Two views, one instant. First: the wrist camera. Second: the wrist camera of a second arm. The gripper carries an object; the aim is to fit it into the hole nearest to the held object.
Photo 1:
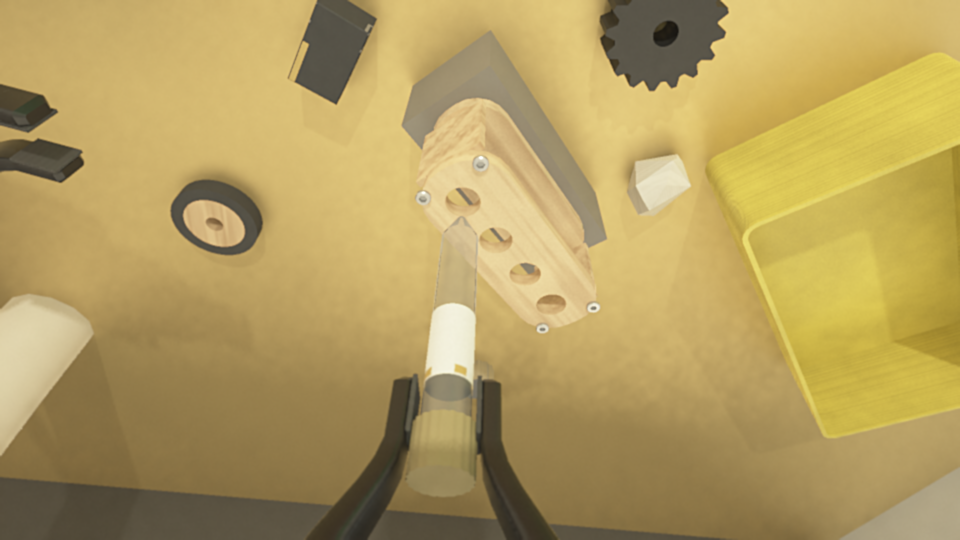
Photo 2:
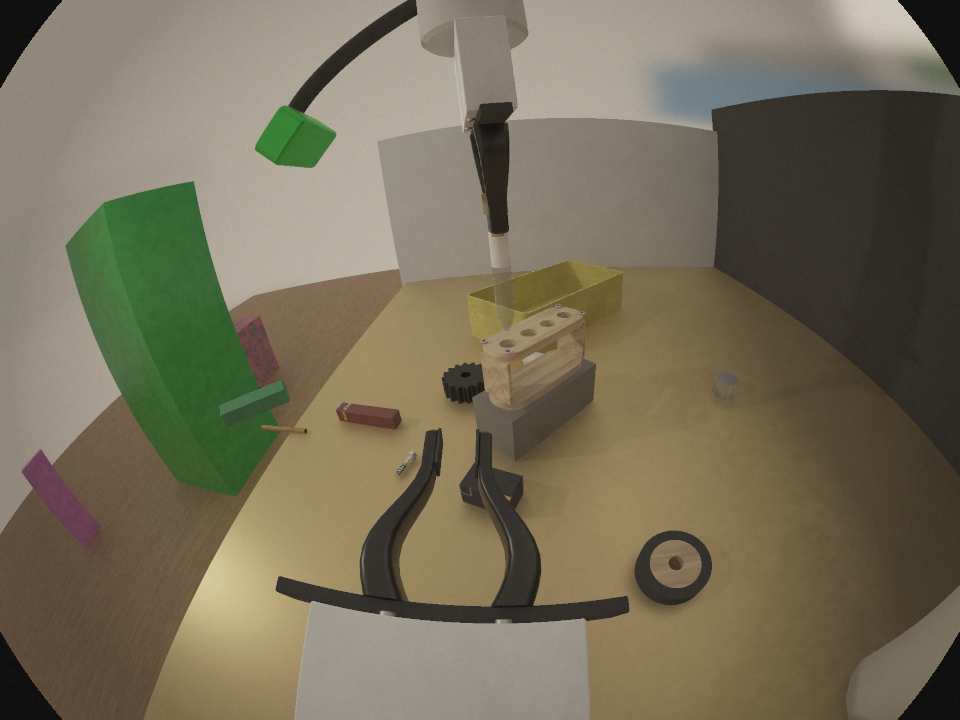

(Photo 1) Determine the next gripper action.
It's lined up and straight, so guide it straight in.
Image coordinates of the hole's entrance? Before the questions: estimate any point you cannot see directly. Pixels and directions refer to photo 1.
(462, 202)
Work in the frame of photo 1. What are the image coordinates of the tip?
(461, 219)
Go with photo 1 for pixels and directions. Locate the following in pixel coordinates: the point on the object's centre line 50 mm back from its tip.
(453, 317)
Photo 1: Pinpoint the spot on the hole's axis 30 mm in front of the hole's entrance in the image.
(459, 251)
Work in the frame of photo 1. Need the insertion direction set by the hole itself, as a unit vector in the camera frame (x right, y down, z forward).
[0.02, -0.68, 0.73]
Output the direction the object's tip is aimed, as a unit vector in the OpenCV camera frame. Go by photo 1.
[0.02, -0.68, 0.73]
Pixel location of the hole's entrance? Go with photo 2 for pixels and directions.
(508, 343)
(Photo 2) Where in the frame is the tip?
(507, 330)
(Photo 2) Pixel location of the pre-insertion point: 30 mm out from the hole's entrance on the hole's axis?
(505, 307)
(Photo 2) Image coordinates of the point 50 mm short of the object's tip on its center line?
(501, 266)
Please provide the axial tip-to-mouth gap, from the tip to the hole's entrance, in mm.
11.2 mm
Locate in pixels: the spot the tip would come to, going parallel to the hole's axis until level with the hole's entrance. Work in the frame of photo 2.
(508, 343)
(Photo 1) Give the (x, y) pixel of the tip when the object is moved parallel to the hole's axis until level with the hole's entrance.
(462, 202)
